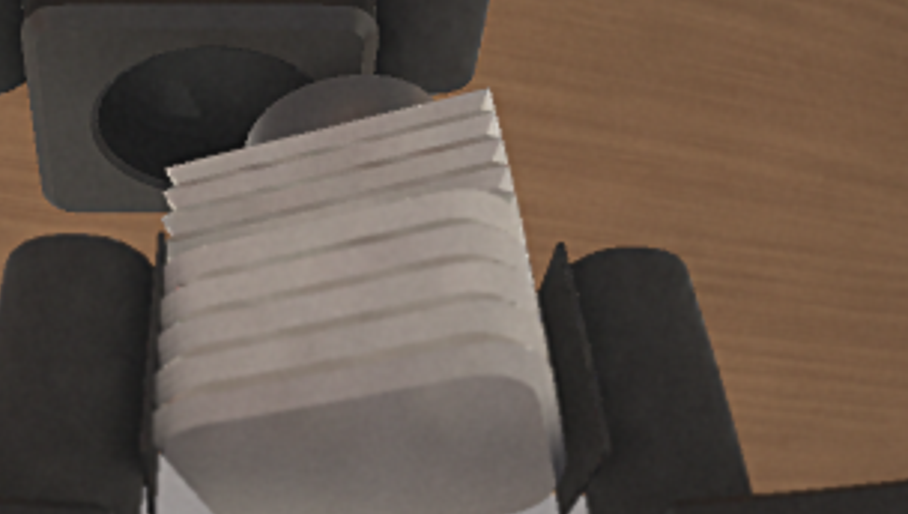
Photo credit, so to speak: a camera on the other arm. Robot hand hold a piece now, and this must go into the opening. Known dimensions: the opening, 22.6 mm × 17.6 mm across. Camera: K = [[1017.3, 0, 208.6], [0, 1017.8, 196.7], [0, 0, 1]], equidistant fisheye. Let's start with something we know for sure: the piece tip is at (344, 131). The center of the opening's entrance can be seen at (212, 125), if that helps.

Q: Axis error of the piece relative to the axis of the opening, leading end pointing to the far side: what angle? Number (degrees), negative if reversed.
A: -3
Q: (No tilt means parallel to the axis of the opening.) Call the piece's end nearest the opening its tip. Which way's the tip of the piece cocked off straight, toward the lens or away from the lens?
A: Toward
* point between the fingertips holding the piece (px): (358, 280)
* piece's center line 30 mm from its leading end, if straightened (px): (383, 380)
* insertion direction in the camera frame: [-0.01, -0.69, 0.72]
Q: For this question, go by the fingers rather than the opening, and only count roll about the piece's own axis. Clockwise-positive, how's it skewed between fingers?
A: -21°
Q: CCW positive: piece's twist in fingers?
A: +21°
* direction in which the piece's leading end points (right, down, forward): [0.03, -0.73, 0.68]
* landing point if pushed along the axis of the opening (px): (343, 126)
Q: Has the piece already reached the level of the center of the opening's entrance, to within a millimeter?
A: yes
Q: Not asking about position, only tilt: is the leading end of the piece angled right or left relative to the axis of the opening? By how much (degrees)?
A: right, 3°
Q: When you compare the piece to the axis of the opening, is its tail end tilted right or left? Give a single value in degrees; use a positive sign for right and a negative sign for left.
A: -3
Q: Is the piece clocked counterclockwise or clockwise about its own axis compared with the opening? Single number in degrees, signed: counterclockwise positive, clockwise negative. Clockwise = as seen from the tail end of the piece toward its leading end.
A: 22
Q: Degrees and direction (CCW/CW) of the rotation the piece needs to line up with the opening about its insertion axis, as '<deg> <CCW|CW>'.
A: 22 CW
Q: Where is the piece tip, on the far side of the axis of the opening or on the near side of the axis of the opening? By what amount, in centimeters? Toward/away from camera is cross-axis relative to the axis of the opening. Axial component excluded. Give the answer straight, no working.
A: far side, 0.2 cm
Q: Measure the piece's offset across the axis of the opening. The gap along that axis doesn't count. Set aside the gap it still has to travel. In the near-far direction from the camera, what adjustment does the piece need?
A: Move it nearer the camera.
